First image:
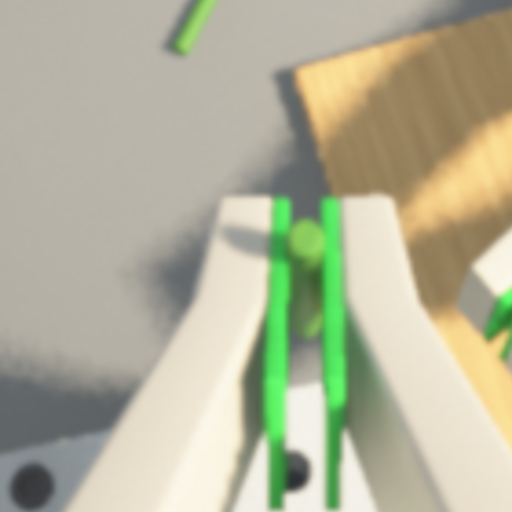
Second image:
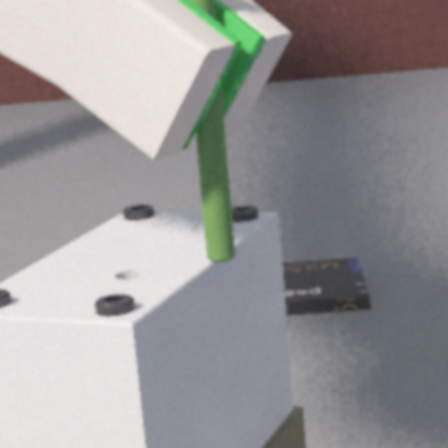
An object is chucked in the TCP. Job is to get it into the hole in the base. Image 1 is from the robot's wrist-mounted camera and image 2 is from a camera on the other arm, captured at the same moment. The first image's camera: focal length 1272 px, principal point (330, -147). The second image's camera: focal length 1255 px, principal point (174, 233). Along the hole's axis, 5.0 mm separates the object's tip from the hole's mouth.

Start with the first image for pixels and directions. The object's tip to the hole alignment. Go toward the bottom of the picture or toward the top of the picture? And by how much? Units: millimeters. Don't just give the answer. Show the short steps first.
Leading end at (305, 323), hole at (292, 471)
Gap along the axis ≈ 5.0 mm
Pushed straight in, it lands at (305, 330)
Its miss has a component of 140.2 px toward the top of the picture
Scale that way ≈ 6.91 px/mm
Offset = 140.2 / 6.91 = 20.3 mm
Answer: Down, 20.3 mm

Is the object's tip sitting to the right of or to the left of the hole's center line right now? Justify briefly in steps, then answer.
Leading end at (305, 323), hole at (292, 471)
Gap along the axis ≈ 5.0 mm
Pushed straight in, it lands at (305, 330)
Its miss has a component of 11.0 px right
Scale that way ≈ 6.45 px/mm
Offset = 11.0 / 6.45 = 1.7 mm
Answer: Right
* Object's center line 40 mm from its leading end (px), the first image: (304, 253)
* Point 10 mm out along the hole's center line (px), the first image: (293, 461)
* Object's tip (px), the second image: (221, 259)
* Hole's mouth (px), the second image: (131, 274)
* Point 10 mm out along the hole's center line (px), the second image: (125, 218)
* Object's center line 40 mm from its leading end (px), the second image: (199, 7)
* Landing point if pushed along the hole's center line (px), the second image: (223, 289)
